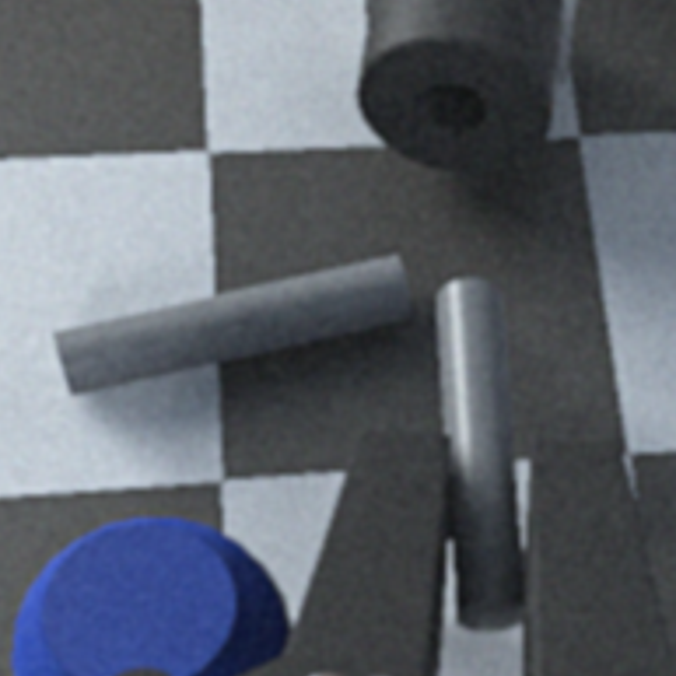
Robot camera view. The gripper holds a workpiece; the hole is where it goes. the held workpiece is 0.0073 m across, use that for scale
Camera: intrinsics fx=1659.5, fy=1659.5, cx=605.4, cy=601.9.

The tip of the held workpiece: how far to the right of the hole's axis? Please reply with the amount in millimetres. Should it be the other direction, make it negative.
4.5
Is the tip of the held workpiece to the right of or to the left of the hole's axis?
right
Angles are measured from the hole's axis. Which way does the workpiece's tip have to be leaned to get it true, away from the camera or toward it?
Toward
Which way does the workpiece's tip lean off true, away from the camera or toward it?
Away
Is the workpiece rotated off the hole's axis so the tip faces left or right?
left
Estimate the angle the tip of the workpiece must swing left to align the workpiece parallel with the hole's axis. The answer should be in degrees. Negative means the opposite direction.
-9
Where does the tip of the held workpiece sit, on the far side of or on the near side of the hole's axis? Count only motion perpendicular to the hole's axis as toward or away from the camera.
far side
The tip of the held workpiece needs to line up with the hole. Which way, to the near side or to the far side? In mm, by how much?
near side, 1.1 mm
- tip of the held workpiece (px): (470, 299)
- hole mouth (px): (454, 110)
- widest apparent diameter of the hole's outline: 71 px
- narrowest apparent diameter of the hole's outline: 47 px
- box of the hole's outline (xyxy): [419, 86, 489, 134]
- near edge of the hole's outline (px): (457, 86)
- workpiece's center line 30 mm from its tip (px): (486, 538)
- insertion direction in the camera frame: [0.07, -0.90, 0.42]
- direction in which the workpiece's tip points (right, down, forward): [-0.09, -0.90, 0.43]
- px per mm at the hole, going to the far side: 5.9
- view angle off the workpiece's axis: 54°
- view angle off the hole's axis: 49°
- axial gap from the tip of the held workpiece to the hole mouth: 24.8 mm
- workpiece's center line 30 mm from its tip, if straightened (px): (440, 540)
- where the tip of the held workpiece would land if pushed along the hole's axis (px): (491, 123)
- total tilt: 9°
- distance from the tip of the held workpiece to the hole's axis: 4.6 mm
